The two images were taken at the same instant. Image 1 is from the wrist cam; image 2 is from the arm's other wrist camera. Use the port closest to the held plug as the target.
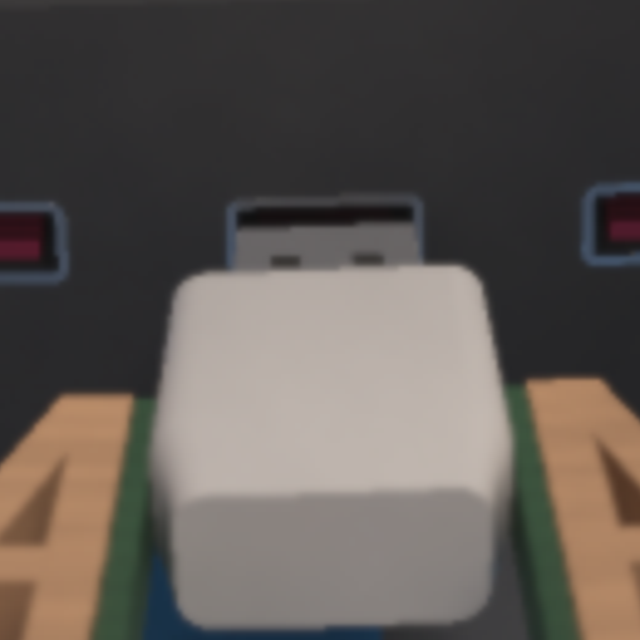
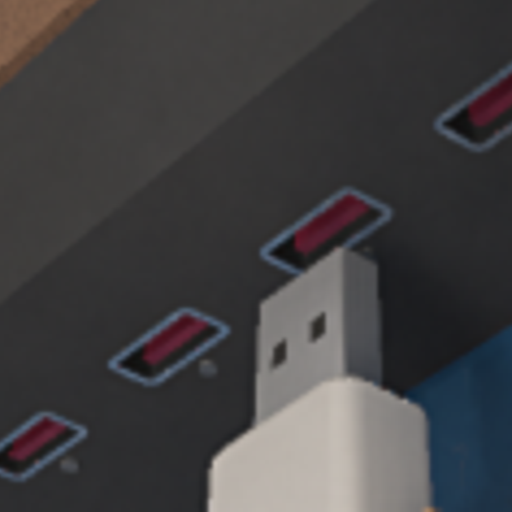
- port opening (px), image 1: (325, 237)
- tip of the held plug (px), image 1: (326, 254)
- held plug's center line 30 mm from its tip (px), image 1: (331, 495)
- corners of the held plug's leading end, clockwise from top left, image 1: (236, 227), (415, 221), (415, 280), (239, 287)
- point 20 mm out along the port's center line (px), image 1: (328, 376)
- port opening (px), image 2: (325, 233)
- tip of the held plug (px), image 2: (317, 282)
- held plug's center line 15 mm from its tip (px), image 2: (317, 477)
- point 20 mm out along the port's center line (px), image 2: (326, 482)
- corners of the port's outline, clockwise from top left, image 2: (265, 253), (348, 191), (386, 212), (303, 272)
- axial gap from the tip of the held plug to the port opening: 5.0 mm
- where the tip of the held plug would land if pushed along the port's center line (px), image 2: (317, 228)
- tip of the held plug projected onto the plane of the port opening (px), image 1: (325, 224)
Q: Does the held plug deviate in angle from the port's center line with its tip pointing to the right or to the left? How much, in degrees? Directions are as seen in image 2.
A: 0°
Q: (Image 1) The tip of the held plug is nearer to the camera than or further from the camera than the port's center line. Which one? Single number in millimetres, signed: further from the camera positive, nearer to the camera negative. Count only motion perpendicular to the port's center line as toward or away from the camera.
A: -1.0
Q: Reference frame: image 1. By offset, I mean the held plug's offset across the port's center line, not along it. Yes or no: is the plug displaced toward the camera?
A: Yes
